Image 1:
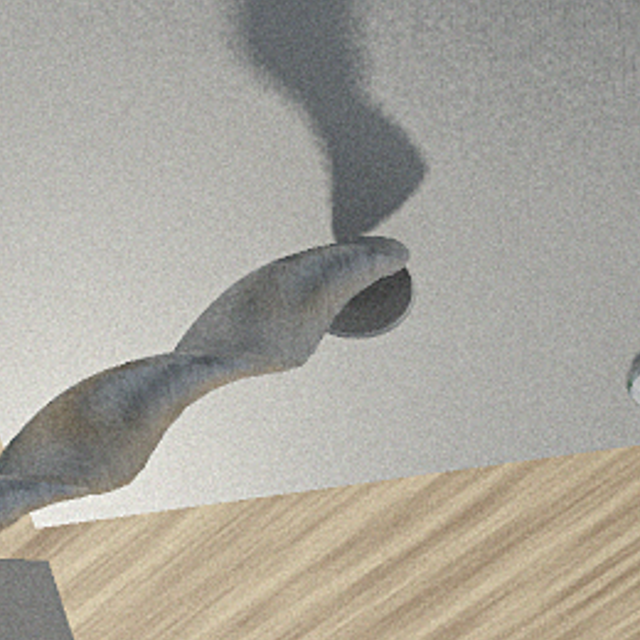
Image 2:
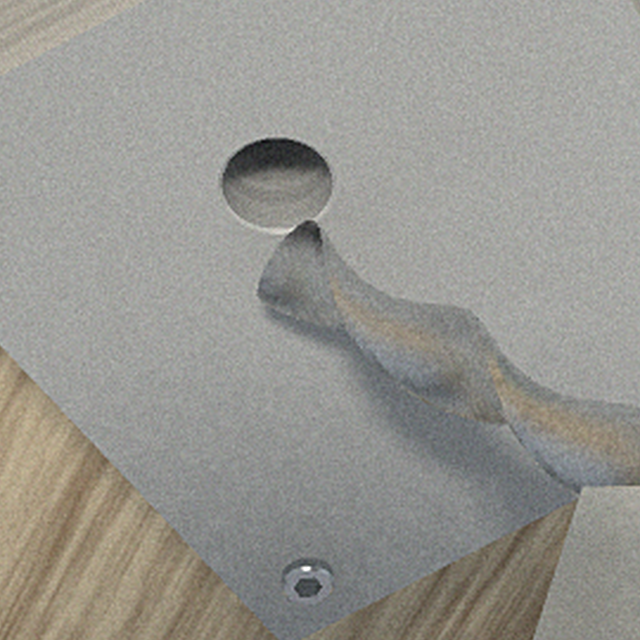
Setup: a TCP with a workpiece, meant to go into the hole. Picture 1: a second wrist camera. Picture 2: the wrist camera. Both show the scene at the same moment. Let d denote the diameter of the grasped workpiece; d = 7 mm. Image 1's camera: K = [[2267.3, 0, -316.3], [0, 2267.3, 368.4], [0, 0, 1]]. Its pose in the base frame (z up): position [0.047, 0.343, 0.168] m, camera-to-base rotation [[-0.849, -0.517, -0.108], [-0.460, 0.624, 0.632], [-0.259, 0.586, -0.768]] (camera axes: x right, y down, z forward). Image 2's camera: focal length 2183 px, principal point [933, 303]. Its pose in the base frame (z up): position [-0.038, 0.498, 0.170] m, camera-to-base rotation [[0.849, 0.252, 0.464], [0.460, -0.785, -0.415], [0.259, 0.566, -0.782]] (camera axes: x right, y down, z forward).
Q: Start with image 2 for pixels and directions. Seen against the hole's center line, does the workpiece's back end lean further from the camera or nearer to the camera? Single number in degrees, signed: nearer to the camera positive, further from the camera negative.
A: 7
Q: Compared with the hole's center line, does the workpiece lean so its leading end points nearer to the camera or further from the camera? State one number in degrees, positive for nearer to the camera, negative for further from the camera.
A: -7
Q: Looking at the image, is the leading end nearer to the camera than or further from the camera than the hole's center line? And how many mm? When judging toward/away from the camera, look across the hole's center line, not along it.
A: 4.7 mm further
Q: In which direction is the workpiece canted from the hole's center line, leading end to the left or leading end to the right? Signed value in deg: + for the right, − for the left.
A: -33
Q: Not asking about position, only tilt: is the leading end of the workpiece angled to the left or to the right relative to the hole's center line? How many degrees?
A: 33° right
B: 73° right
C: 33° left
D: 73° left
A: C
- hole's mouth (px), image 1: [355, 291]
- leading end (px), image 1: [368, 257]
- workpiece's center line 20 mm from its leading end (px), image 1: [179, 382]
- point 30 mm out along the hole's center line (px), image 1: [339, 571]
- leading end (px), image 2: [287, 261]
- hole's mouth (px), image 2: [277, 186]
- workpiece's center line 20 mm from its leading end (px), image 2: [464, 366]
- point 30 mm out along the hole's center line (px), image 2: [290, 443]
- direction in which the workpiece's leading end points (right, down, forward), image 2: [-0.75, -0.36, 0.55]
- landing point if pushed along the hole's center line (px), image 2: [286, 240]
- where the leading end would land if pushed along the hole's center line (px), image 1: [370, 236]
